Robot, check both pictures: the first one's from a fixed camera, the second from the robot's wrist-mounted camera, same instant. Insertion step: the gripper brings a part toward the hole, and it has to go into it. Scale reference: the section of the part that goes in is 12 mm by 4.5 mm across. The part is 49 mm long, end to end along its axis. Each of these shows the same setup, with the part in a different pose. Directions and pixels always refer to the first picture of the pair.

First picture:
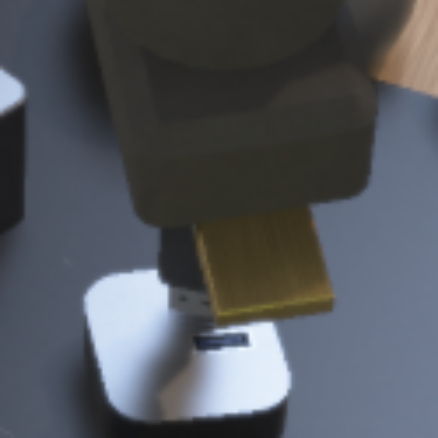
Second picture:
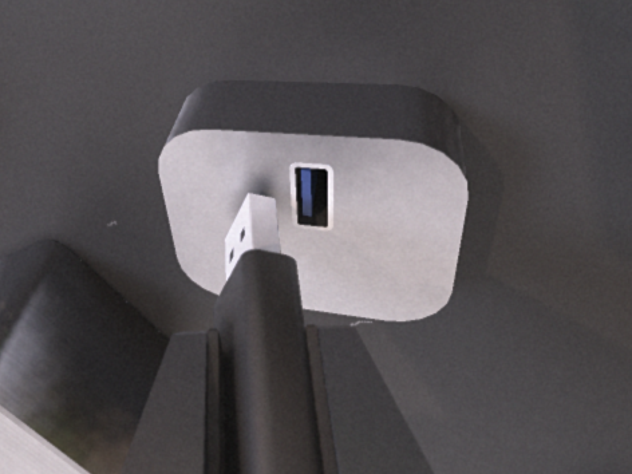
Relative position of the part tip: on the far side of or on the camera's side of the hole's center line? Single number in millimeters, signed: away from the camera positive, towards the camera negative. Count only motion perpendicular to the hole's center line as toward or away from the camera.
8.4
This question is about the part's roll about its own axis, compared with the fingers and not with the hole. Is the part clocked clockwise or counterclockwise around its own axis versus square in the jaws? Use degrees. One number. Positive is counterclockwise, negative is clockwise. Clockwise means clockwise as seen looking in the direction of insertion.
-24
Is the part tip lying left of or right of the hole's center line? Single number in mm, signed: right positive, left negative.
-6.2
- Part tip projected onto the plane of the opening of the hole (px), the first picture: (195, 313)

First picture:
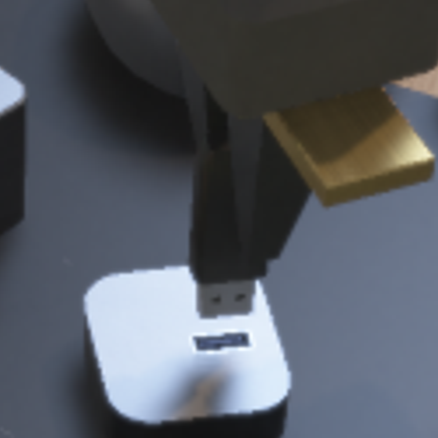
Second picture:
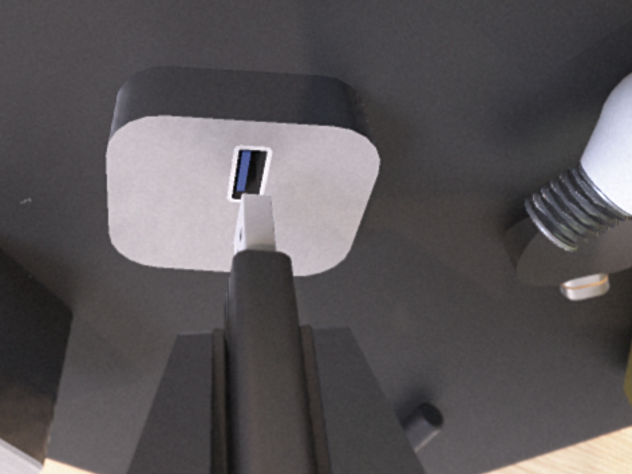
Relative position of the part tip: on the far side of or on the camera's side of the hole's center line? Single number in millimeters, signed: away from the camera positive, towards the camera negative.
0.0
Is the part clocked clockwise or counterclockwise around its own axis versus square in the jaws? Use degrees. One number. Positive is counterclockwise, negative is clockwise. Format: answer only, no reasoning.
-12
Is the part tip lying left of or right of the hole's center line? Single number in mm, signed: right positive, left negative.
0.0
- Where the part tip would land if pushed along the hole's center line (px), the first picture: (222, 341)

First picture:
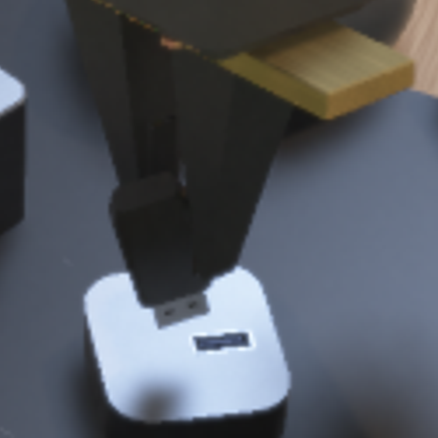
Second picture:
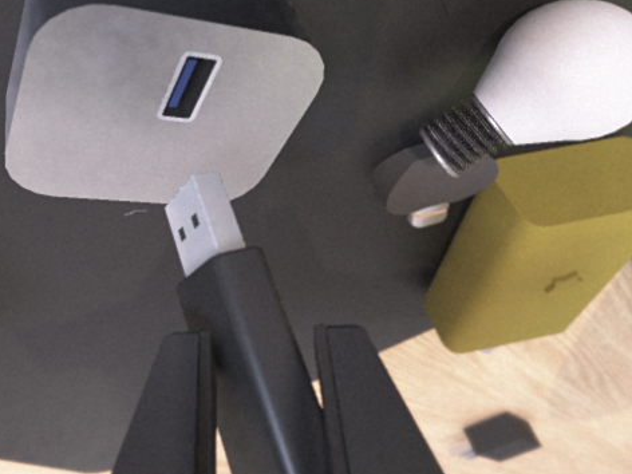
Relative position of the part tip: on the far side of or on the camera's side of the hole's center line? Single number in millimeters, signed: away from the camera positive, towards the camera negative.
-3.8
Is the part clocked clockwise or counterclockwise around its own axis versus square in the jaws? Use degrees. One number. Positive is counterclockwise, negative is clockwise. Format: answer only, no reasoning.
-31
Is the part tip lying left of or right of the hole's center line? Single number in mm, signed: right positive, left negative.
-9.1
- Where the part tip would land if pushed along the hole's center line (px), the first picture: (179, 351)

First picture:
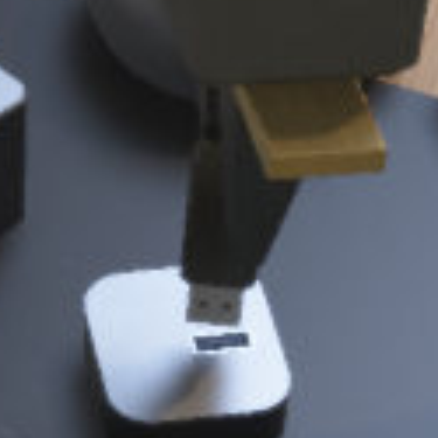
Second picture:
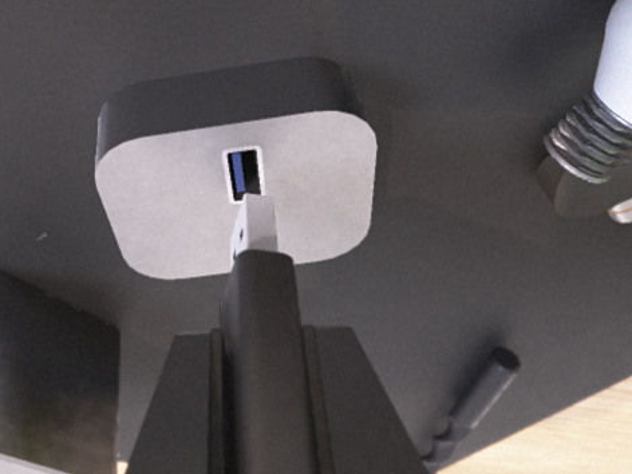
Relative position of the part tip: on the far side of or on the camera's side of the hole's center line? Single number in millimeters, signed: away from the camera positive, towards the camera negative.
-0.5
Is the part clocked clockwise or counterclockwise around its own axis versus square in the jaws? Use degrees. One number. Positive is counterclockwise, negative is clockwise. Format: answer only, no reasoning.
-17
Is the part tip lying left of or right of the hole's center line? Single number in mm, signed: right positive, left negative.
-2.3
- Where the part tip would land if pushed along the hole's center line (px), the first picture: (211, 342)
